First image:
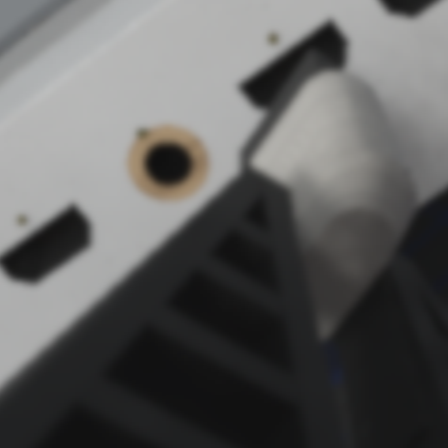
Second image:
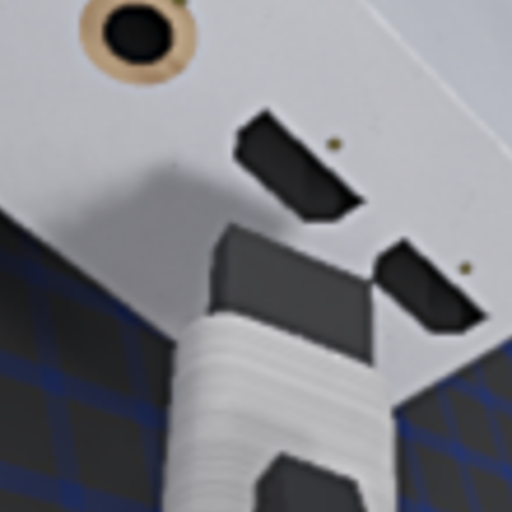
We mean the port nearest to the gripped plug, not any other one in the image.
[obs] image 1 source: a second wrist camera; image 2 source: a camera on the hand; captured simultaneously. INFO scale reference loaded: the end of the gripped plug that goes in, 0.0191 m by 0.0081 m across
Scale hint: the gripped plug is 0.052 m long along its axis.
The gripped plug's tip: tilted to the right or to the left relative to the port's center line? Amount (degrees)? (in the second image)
0°

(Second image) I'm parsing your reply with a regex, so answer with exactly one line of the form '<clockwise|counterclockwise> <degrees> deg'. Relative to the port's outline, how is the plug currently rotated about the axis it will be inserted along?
counterclockwise 20 deg

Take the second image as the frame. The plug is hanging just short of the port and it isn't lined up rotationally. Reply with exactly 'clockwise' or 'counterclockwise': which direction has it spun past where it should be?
counterclockwise

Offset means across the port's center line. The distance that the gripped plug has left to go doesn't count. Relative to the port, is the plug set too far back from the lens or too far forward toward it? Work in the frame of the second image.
Too far forward toward the lens, 1.4 mm.

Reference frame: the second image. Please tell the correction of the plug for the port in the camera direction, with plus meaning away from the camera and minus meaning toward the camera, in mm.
+1.4 mm
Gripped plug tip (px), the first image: (297,114)
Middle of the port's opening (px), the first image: (298,71)
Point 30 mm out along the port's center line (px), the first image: (311,134)
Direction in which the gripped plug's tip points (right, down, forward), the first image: [-0.01, -0.30, 0.95]
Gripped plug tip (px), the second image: (286,273)
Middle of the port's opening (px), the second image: (292,174)
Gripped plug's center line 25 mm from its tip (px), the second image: (283,427)
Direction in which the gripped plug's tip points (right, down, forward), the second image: [0.02, -0.79, 0.61]
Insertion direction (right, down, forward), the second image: [0.02, -0.79, 0.62]
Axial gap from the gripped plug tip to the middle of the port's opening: 0.0207 m
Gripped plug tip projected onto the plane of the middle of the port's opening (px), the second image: (289,165)
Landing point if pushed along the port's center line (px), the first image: (289,73)
